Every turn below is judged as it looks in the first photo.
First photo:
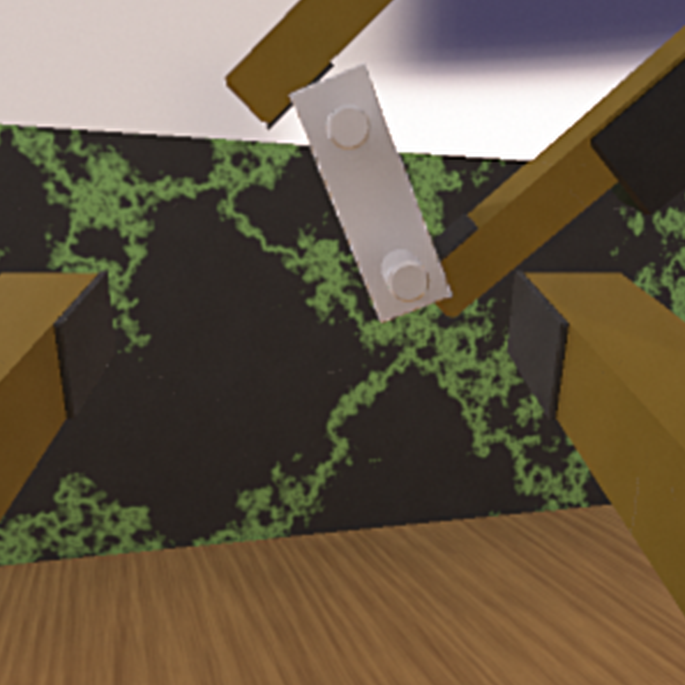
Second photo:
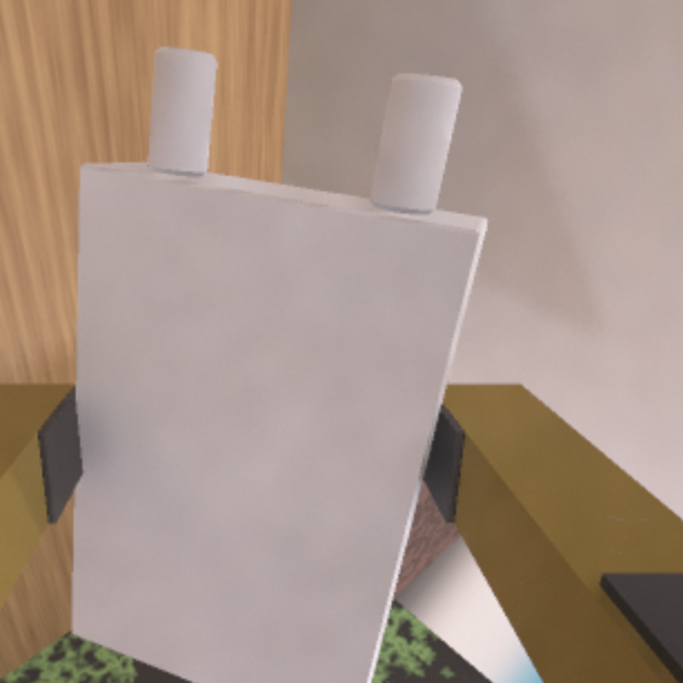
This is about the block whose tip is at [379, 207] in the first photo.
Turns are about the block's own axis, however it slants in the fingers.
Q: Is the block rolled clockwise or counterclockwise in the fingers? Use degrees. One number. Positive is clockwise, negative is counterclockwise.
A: 21
